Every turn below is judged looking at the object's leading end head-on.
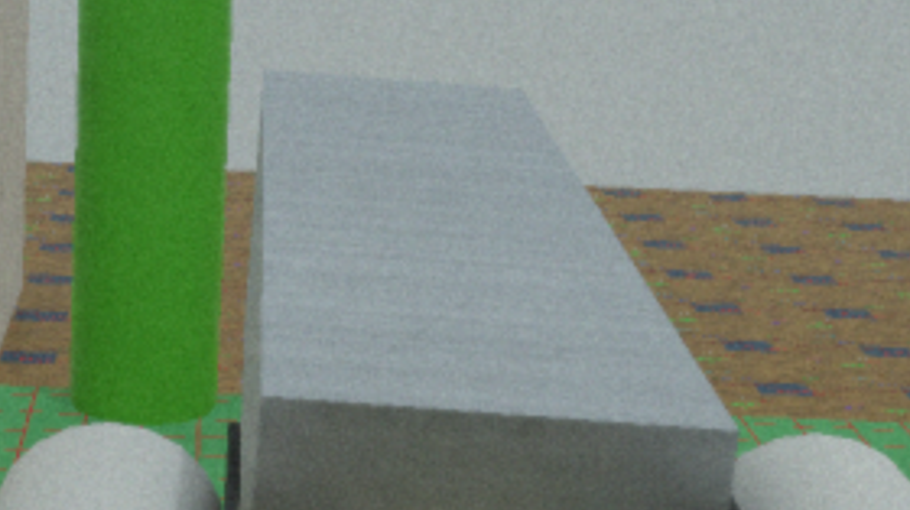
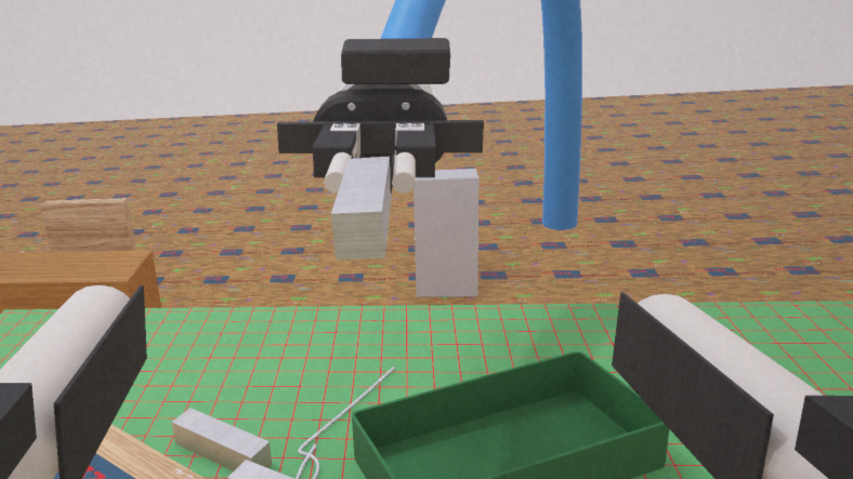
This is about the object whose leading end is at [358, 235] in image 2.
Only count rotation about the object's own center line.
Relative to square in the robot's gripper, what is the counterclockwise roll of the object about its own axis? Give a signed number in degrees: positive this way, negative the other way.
4
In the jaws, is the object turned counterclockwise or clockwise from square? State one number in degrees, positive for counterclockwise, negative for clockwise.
4
